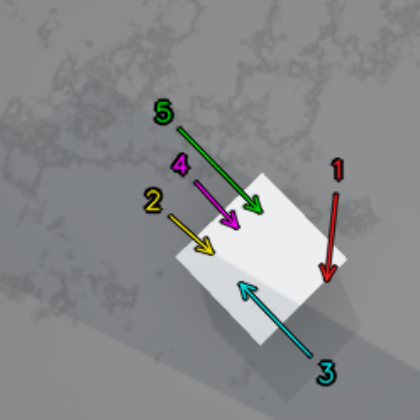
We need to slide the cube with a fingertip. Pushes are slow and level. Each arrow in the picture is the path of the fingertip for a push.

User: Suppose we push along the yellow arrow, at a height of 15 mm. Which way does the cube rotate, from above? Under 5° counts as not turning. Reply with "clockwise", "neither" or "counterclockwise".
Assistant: counterclockwise
